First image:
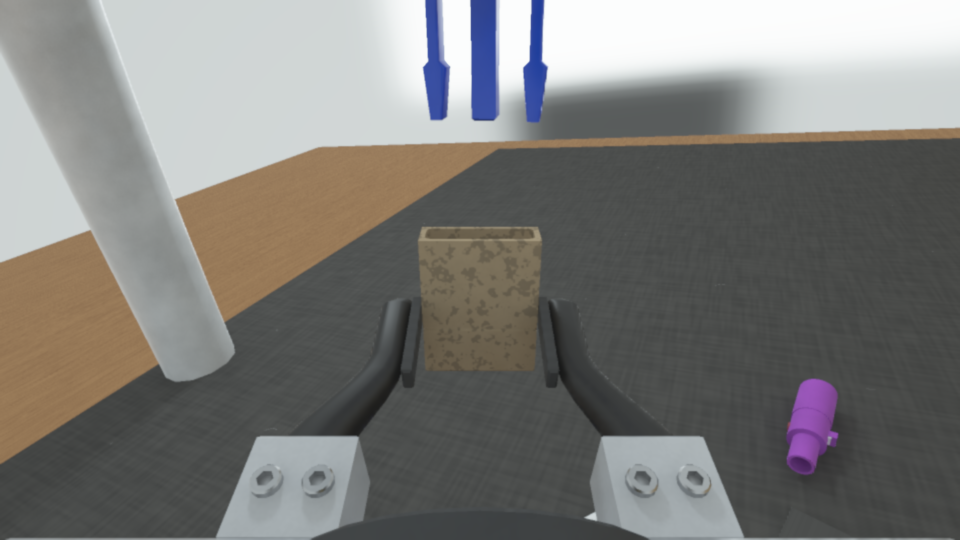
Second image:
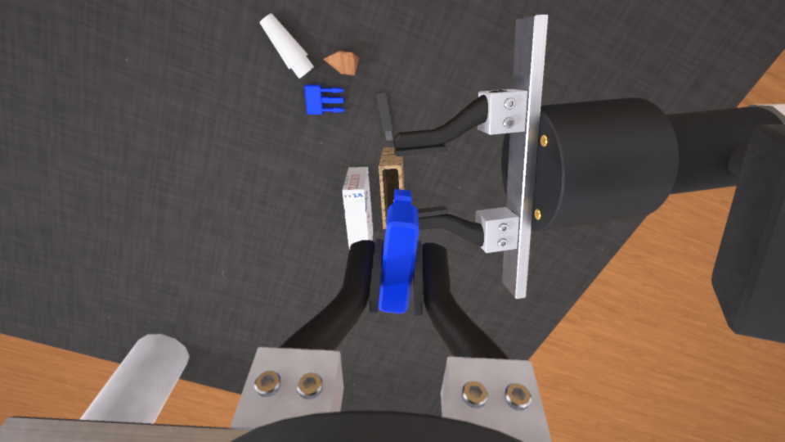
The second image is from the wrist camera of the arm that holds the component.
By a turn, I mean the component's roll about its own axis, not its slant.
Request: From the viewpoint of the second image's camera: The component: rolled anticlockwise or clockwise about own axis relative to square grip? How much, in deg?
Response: clockwise, 4°
